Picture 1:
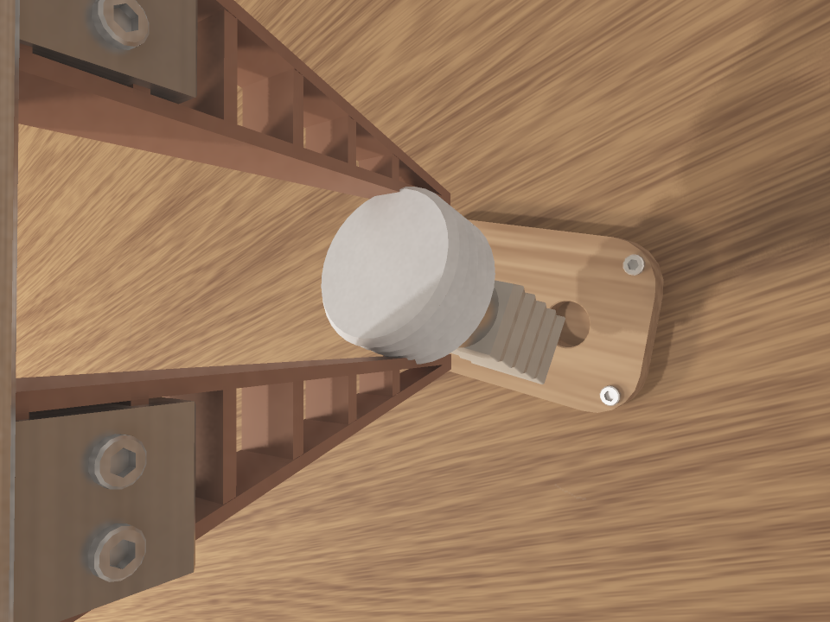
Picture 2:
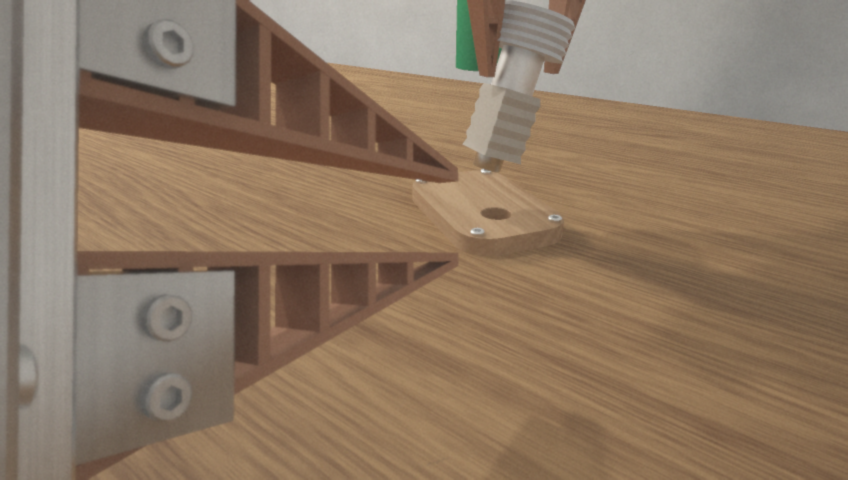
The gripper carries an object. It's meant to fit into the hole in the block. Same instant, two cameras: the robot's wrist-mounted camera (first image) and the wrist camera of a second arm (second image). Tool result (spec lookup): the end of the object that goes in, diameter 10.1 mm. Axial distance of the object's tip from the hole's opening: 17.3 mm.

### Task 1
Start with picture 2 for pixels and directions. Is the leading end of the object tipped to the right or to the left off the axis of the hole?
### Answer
Left
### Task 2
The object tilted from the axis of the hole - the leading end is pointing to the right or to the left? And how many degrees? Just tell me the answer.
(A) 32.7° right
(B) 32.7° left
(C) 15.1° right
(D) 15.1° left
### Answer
D
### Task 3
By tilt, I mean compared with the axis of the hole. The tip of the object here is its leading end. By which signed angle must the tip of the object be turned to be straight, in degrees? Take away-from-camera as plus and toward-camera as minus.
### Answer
+12.2°
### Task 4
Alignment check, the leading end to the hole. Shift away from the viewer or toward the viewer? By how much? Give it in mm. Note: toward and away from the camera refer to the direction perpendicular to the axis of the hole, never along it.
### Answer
1.0 mm away
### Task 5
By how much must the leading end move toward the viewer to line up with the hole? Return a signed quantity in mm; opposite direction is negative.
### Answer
-1.0
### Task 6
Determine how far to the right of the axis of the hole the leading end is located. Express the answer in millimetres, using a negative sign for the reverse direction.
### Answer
-4.4
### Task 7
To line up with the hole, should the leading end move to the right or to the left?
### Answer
Right
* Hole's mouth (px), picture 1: (566, 324)
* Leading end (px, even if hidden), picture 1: (526, 347)
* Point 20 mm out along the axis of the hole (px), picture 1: (529, 329)
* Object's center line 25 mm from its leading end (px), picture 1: (469, 313)
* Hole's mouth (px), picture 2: (496, 213)
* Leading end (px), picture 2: (486, 168)
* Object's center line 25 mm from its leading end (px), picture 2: (509, 97)
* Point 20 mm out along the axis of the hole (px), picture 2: (499, 160)
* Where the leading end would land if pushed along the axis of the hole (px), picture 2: (484, 213)
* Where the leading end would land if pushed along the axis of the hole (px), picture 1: (559, 340)
